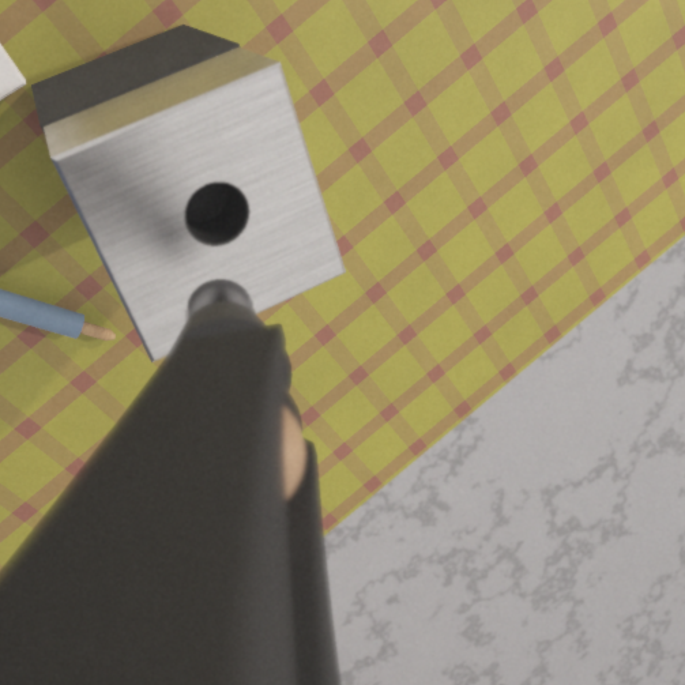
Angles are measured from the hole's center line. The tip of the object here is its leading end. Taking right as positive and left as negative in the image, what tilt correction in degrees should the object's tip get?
-12°
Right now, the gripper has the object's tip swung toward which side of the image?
Right
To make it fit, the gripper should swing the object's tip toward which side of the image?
Left
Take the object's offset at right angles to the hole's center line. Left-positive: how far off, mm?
4.8 mm
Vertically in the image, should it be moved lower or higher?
Higher
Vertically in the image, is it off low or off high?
Low
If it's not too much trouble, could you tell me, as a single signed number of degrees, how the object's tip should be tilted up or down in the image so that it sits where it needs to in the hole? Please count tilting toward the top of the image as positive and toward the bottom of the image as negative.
+6°
